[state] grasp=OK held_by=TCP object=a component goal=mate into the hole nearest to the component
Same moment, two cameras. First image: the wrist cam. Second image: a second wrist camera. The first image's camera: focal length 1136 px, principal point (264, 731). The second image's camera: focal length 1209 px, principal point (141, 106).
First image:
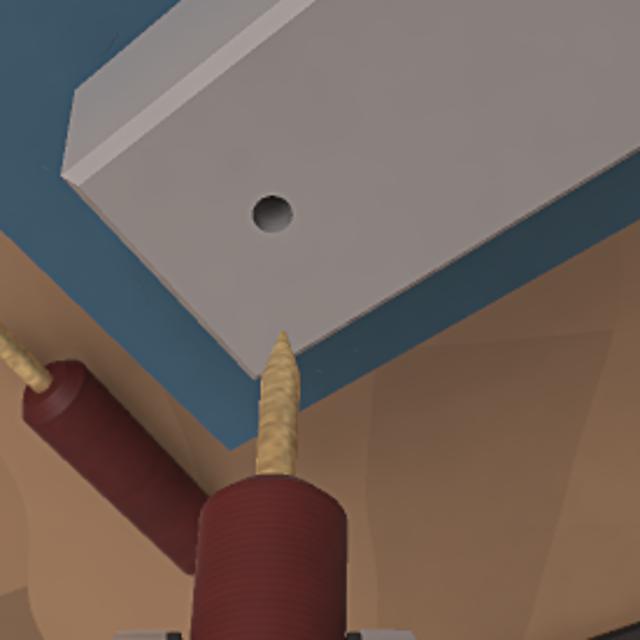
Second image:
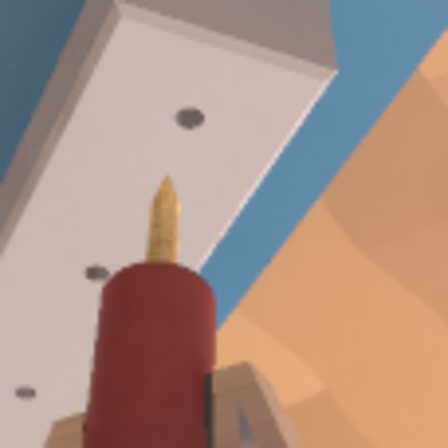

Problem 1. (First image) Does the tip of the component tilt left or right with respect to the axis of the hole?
Right
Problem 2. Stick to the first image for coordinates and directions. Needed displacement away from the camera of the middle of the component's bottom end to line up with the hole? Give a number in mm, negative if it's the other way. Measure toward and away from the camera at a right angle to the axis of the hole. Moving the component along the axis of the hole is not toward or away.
-3.5
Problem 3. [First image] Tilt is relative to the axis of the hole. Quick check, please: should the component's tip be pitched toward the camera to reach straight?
No
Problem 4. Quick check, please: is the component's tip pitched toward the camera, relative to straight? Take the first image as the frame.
Yes
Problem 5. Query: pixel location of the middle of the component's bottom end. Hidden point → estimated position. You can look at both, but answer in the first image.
(283, 332)
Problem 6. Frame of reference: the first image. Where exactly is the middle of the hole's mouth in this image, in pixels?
(272, 214)
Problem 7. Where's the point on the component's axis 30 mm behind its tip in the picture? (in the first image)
(268, 619)
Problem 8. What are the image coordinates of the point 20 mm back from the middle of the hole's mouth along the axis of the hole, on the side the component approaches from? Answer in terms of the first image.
(273, 356)
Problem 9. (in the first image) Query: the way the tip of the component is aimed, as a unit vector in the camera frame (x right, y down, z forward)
[0.05, -0.91, 0.42]
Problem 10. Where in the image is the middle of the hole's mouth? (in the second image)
(189, 118)
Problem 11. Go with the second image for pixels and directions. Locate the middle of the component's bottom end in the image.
(167, 176)
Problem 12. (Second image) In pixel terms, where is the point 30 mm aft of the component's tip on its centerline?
(153, 369)
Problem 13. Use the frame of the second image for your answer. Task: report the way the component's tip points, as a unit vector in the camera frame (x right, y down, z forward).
[0.06, -0.59, 0.80]
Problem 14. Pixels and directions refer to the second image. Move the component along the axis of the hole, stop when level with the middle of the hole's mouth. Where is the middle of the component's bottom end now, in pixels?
(169, 104)
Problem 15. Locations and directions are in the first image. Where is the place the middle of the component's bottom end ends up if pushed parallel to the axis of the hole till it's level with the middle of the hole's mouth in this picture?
(282, 248)
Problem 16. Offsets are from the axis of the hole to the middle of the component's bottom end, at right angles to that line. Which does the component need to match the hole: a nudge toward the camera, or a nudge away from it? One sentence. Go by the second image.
It needs a nudge away from the camera.
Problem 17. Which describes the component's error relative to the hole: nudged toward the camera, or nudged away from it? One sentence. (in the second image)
It's nudged toward the camera.
